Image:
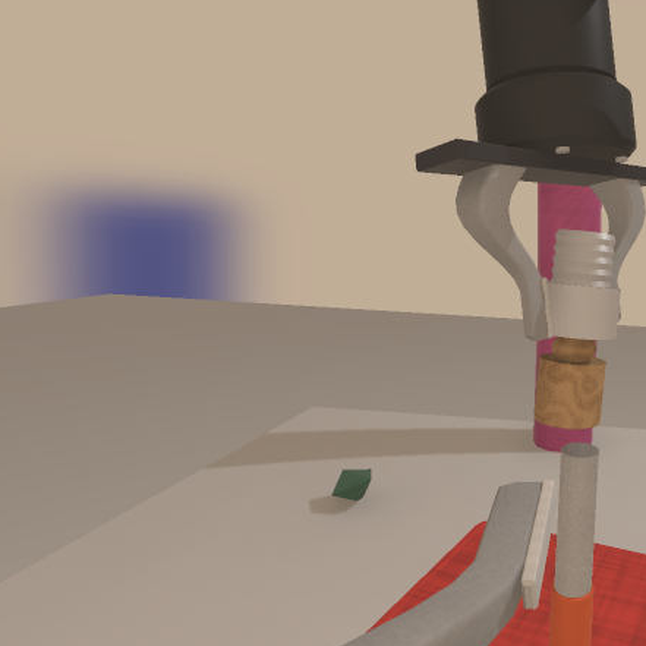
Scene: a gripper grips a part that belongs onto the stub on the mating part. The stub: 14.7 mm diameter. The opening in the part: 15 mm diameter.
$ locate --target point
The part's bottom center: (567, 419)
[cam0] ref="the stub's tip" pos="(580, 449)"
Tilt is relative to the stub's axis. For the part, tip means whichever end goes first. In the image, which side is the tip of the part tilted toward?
Left
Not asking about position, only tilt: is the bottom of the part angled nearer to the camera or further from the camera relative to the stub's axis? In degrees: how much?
Nearer, 4°
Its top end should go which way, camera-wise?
Toward the camera.
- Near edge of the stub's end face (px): (579, 457)
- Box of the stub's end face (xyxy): [561, 442, 598, 457]
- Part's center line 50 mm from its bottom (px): (580, 290)
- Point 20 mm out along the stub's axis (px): (582, 399)
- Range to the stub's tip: 22.8 cm
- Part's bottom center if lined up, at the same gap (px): (581, 420)
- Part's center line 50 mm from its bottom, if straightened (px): (573, 290)
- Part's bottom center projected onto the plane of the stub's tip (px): (565, 448)
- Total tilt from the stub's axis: 5°
